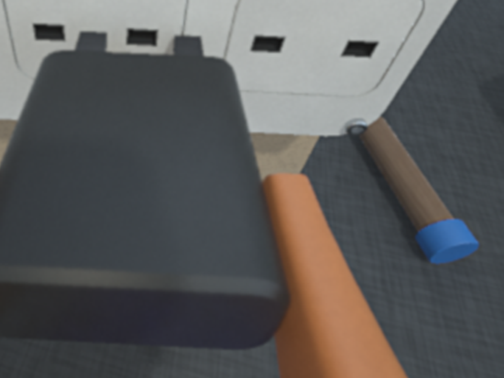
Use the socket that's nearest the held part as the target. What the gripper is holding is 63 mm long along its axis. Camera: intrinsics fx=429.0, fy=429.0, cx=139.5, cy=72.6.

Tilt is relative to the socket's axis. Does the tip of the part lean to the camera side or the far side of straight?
It leans to the far side, by 8.1°.
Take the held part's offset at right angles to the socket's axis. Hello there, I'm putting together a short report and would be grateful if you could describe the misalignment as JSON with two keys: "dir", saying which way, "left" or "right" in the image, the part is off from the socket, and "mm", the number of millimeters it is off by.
{"dir": "right", "mm": 11}
